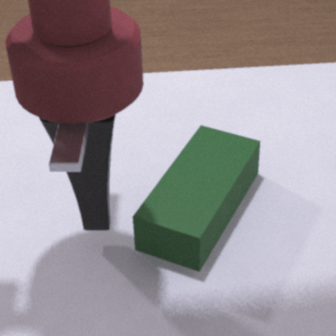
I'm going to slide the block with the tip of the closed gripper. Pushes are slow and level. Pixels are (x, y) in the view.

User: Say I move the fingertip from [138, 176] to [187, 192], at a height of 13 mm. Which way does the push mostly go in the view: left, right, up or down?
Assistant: right

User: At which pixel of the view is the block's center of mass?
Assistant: [200, 193]

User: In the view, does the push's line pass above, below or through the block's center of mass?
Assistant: Through it

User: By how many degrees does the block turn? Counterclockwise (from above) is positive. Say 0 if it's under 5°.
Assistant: 0
